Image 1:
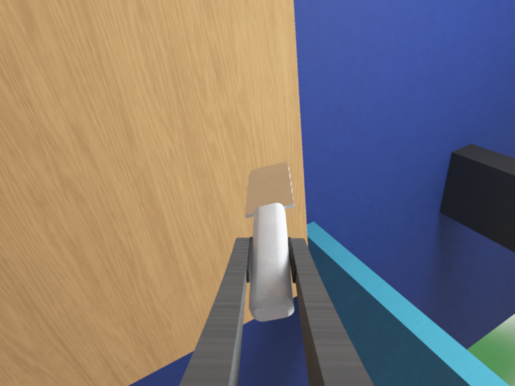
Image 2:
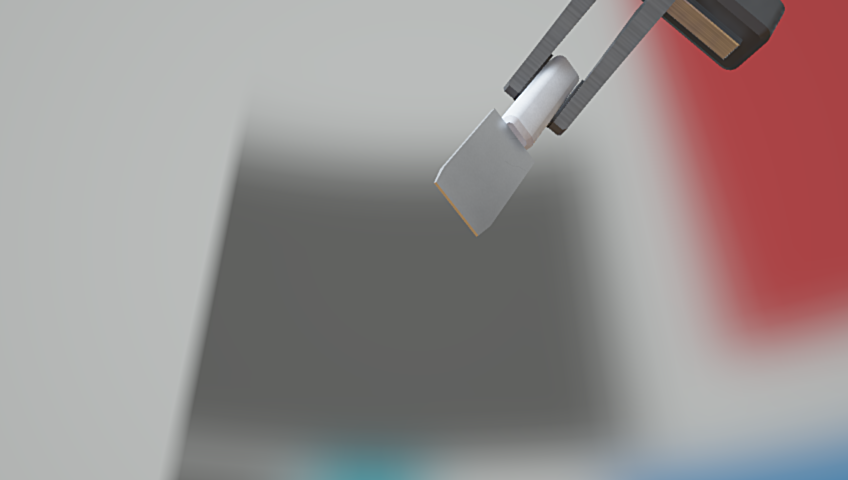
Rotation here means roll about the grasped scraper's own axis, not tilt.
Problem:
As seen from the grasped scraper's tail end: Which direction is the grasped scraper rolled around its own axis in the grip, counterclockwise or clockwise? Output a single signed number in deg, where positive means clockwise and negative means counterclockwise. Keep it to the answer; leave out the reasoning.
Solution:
-15

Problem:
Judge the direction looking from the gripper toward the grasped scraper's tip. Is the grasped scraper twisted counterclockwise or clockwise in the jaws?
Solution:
Counterclockwise

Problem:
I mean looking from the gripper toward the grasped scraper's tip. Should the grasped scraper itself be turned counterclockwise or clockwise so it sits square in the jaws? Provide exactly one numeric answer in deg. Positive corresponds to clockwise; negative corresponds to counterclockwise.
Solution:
15

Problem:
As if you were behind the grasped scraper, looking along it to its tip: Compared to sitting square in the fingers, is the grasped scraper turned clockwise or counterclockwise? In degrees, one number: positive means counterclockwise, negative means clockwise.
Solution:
15
